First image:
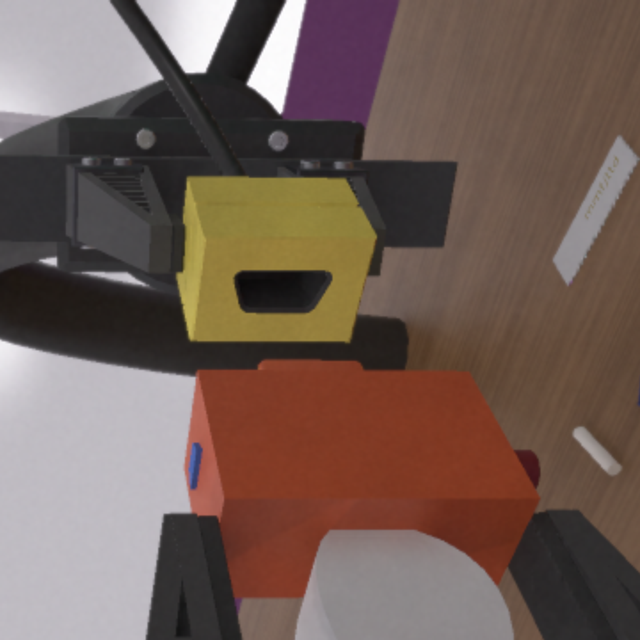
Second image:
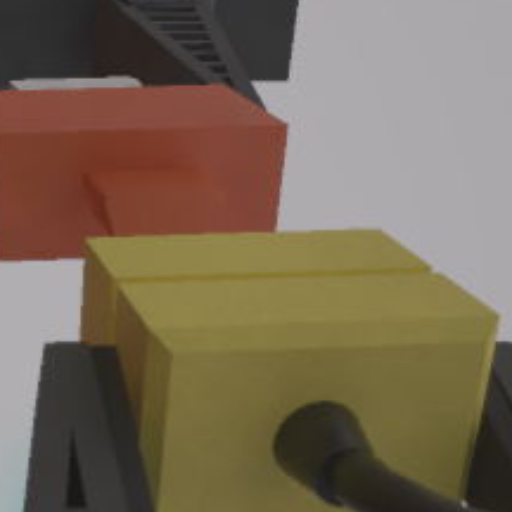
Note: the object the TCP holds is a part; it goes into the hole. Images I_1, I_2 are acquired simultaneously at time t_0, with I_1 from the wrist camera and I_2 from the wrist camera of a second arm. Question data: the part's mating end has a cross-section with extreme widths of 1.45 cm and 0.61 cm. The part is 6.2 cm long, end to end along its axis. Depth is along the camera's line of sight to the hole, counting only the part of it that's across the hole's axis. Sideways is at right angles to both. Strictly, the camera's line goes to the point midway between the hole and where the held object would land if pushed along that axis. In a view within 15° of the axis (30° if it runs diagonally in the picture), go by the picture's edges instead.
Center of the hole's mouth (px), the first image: (280, 292)
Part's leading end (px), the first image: (305, 377)
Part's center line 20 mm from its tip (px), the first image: (337, 468)
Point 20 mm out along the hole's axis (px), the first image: (304, 360)
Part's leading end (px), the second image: (162, 218)
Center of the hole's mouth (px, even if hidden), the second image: (221, 327)
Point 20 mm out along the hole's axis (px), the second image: (163, 259)
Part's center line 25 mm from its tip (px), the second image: (110, 163)
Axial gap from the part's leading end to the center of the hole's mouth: 27.8 mm
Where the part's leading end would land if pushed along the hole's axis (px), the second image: (242, 305)
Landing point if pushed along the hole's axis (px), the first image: (271, 280)

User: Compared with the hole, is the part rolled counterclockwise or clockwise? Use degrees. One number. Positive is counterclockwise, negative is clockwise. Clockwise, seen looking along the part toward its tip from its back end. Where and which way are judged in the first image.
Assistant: 0

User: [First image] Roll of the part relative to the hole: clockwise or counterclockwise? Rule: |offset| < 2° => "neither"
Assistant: neither

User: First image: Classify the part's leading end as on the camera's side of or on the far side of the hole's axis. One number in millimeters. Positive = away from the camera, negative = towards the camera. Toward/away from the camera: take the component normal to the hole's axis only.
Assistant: -2.8

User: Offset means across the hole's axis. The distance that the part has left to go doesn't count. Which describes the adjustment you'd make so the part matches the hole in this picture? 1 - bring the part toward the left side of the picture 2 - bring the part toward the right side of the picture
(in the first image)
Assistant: 2

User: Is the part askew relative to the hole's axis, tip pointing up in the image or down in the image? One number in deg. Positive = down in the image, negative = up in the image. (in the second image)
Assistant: 0
